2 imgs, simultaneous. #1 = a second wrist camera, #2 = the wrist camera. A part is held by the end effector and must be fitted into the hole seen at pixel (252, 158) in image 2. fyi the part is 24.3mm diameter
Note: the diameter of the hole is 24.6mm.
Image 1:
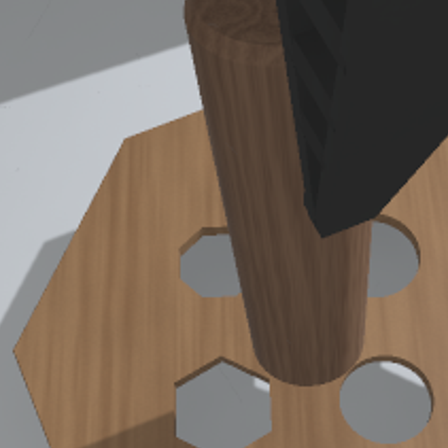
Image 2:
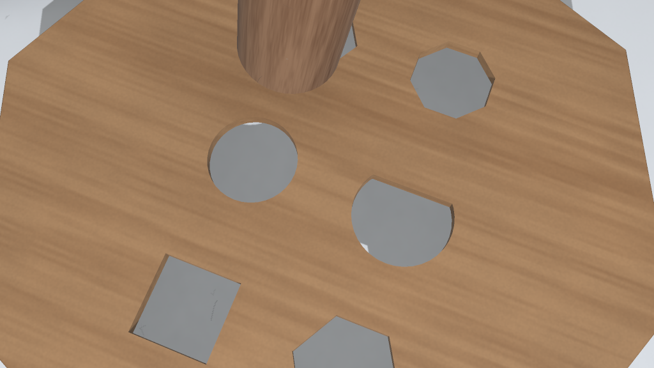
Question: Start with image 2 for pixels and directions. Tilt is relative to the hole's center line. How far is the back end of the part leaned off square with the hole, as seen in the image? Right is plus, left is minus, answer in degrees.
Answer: 8.5°
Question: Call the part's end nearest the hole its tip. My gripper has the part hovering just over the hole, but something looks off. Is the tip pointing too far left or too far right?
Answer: Too far left.
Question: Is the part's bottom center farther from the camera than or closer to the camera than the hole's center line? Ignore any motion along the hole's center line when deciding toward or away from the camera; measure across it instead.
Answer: Farther
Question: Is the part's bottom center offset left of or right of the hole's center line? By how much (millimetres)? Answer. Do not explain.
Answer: Right, 14.9 mm
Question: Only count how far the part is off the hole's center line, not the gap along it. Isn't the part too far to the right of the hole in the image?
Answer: Yes
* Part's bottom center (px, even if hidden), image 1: (308, 341)
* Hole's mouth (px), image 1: (386, 398)
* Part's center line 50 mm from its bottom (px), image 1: (295, 149)
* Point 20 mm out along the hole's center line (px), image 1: (399, 366)
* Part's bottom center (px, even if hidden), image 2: (288, 49)
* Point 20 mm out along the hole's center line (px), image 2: (242, 131)
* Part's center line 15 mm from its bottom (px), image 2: (295, 14)
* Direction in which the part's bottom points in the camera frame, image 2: [-0.15, 0.29, 0.95]
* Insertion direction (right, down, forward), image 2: [0.00, 0.29, 0.96]
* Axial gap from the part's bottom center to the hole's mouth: 27.0 mm
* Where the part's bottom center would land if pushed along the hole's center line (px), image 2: (294, 98)
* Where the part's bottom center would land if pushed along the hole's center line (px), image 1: (305, 388)
